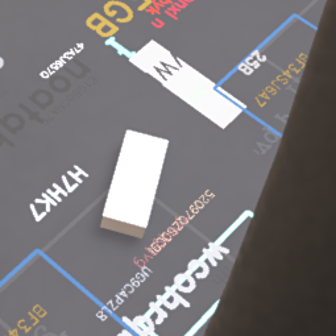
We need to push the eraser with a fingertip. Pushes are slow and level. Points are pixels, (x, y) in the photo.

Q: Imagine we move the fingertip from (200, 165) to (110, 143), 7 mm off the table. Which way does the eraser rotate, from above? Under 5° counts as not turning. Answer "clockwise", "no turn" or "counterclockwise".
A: counterclockwise
